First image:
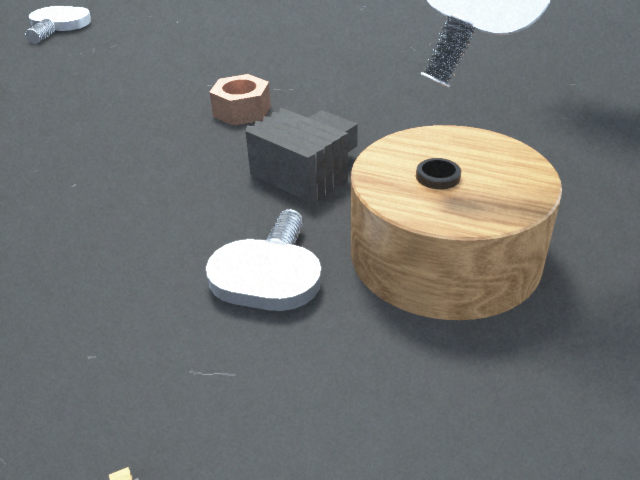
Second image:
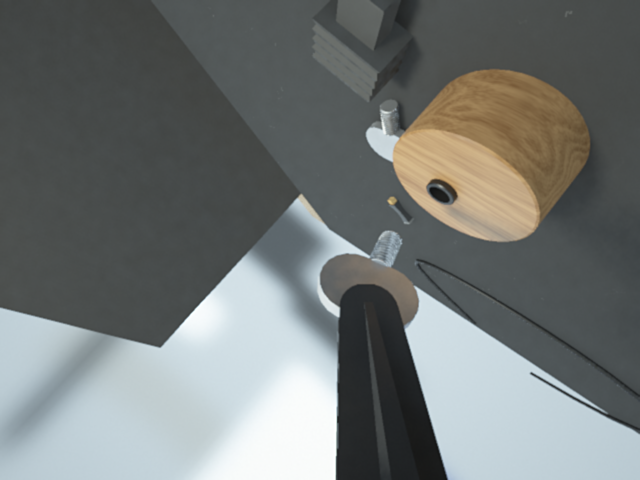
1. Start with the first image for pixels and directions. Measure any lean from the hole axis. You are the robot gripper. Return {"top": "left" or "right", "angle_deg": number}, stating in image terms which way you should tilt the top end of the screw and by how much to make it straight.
{"top": "left", "angle_deg": 21}

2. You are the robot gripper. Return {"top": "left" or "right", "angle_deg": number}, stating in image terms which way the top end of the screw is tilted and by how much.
{"top": "right", "angle_deg": 21}

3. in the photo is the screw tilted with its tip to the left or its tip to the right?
left

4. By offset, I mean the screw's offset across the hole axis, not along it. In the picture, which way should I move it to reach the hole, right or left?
right

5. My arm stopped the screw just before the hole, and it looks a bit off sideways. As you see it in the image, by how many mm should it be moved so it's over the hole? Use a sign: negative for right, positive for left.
-4 mm

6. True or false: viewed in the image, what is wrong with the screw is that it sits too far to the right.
False

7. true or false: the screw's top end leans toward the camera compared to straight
false

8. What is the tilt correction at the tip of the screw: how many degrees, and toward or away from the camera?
25° away from the camera
